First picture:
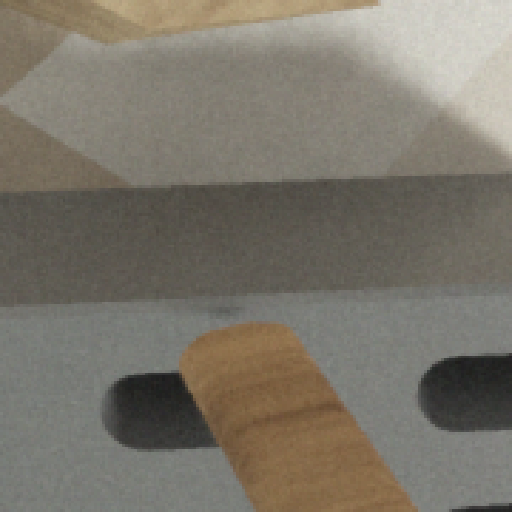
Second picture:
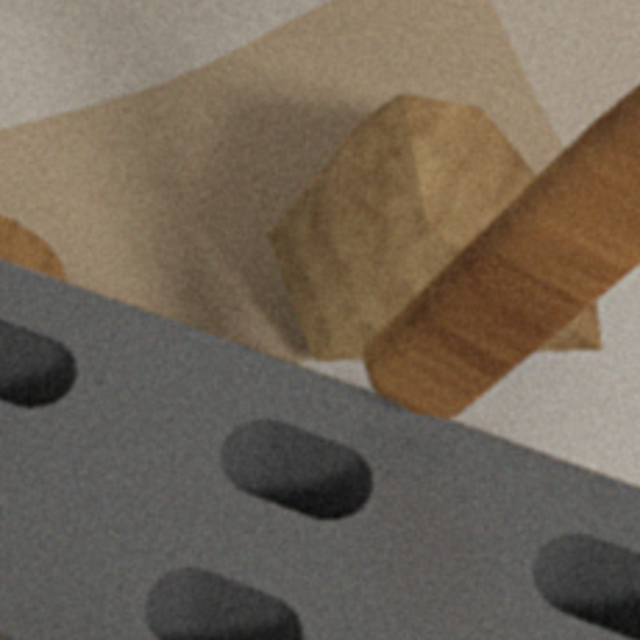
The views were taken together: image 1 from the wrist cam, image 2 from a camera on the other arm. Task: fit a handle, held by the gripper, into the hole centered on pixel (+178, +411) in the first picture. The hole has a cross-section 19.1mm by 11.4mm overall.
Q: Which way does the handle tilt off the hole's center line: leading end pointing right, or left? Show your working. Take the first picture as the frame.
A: Leading end at (230, 340)
30 mm back along its center line: (302, 457)
If it were straight, that would be at (200, 471)
The difference has a component of 96.0 px right
At about 9.69 px/mm, that's 96.0 / 9.69 = 9.9 mm
Its rear end leans asin(9.9 / 30) = 19° that way, so its leading end points left
Answer: left

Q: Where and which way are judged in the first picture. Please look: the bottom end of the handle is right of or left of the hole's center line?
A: right

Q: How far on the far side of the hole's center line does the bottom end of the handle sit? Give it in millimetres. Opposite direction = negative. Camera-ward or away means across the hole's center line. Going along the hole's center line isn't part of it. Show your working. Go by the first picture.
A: The first picture: leading end at (230, 340), hole at (178, 411)
The second picture: leading end at (400, 390), hole at (296, 469)
Let g be the gap along the axis, d the offset away from the first picture's camera, and s the offset to the right in the first picture
s ≈ 4.0 mm
In the first picture it looks -9.6 mm out along the axis: 0.51 g + 0.86 d - 0.02 s = -9.6
In the second picture it looks 11.2 mm out along the axis: 0.53 g - 0.72 d - 0.46 s = 11.2
Solving: g = 5.3 mm, d = -14.2 mm
Answer: -14.2

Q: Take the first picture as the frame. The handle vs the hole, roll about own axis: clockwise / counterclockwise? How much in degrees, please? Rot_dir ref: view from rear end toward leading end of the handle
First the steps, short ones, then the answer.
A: Across its leading end, its midline runs from (195, 348) to (265, 332)
Matched to the hole, that would run from (195, 348) to (265, 333)
So it's rolled about 1° counterclockwise
Answer: 1° counterclockwise
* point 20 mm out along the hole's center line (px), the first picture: (155, 496)
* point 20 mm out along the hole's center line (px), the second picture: (309, 377)
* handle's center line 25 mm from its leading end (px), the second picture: (499, 301)
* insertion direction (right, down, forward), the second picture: [0.06, 0.54, 0.84]
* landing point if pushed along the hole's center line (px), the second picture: (395, 414)
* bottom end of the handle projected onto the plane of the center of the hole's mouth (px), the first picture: (235, 321)
